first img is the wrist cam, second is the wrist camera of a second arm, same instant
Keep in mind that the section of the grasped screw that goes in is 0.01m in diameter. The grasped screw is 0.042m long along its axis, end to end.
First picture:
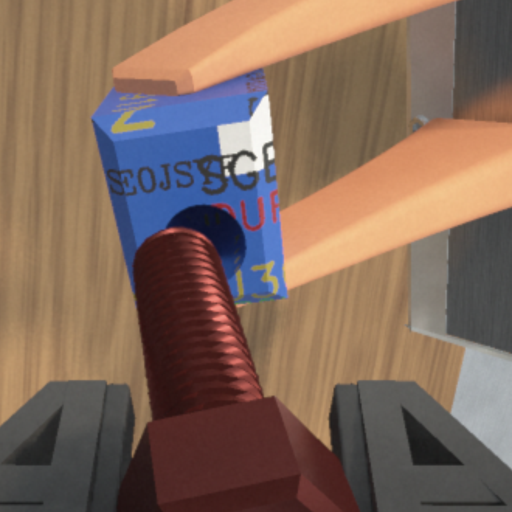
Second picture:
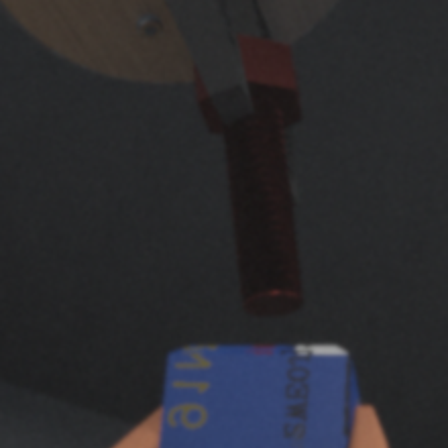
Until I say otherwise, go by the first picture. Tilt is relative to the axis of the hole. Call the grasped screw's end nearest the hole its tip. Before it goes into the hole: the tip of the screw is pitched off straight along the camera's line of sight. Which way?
Toward the lens
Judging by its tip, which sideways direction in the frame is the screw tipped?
Left
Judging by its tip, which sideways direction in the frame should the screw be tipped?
Right
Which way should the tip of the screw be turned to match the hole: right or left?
Right
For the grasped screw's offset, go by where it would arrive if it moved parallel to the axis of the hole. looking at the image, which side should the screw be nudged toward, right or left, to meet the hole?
right
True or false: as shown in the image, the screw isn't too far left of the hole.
False
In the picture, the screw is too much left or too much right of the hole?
Too much left
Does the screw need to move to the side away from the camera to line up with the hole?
Yes
